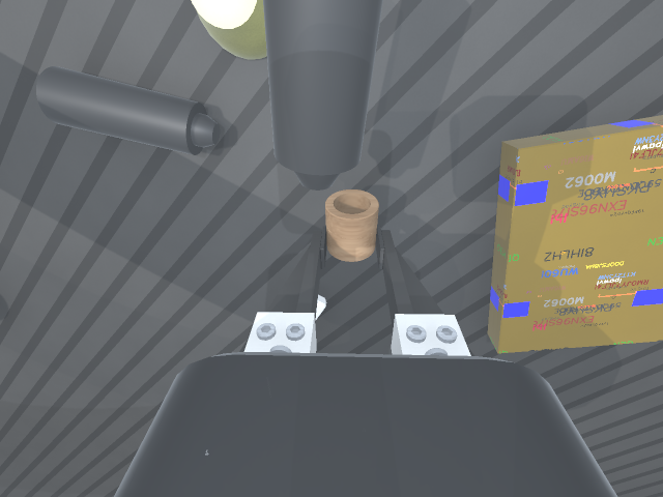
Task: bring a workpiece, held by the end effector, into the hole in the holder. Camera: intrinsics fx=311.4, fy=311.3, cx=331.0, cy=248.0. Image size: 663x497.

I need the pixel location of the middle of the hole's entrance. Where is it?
(351, 203)
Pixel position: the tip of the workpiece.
(316, 181)
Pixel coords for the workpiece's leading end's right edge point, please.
(332, 182)
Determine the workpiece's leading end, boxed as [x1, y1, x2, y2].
[300, 173, 332, 190]
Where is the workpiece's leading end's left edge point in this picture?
(300, 180)
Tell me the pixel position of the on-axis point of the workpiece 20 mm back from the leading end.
(319, 116)
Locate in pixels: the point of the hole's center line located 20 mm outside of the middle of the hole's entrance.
(352, 159)
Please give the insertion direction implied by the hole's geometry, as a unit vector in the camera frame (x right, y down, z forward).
[0.03, 0.74, 0.67]
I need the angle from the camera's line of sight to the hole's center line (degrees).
56
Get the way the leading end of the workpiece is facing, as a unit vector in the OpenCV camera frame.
[-0.06, 0.74, 0.67]
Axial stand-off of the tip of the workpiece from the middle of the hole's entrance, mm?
25.8 mm
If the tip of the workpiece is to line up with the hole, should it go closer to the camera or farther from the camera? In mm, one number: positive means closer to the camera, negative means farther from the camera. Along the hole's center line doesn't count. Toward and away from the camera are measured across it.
-26.0
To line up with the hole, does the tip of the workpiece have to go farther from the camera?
yes
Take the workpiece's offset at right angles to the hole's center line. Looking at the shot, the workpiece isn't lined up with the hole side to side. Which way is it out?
Left
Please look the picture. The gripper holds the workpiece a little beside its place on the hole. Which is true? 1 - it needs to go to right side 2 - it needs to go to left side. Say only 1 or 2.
1
